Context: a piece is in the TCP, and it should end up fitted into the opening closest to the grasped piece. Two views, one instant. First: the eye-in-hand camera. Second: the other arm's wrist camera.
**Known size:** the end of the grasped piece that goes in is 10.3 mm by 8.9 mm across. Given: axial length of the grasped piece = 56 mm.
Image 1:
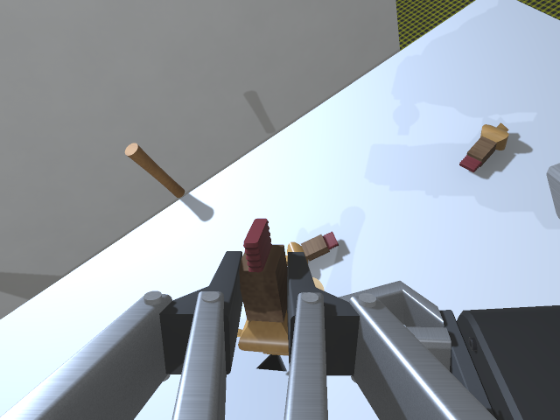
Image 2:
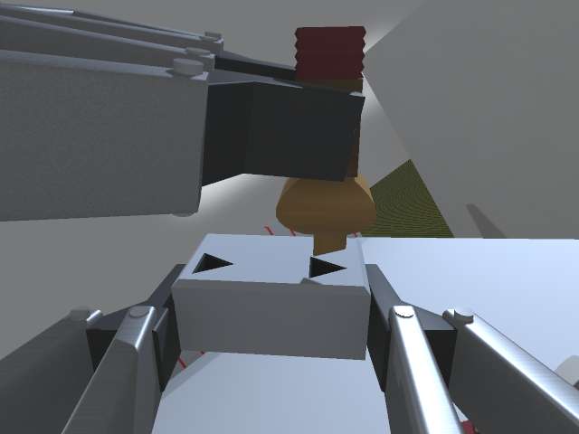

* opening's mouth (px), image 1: (273, 362)
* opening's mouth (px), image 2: (322, 267)
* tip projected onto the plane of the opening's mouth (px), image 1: (279, 361)
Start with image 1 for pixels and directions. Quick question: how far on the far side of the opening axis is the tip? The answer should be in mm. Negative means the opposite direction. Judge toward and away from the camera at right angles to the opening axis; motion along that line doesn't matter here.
-0.4
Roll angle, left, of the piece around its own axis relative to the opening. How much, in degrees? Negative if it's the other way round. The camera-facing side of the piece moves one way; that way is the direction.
+1
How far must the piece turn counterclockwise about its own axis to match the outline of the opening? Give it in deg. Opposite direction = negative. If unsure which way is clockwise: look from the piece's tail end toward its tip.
+1
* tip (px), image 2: (324, 248)
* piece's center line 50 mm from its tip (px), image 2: (329, 54)
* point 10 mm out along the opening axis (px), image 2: (323, 236)
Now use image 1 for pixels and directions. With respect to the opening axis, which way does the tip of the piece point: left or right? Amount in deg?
right, 1°
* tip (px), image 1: (277, 348)
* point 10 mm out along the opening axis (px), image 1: (270, 345)
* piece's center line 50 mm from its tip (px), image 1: (258, 244)
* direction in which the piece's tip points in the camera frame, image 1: [0.12, 0.87, 0.48]
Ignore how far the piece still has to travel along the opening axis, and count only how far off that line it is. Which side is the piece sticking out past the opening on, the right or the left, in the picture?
right
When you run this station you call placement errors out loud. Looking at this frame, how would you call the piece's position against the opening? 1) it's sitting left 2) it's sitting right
2
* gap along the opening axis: 7.5 mm
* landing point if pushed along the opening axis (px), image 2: (323, 272)
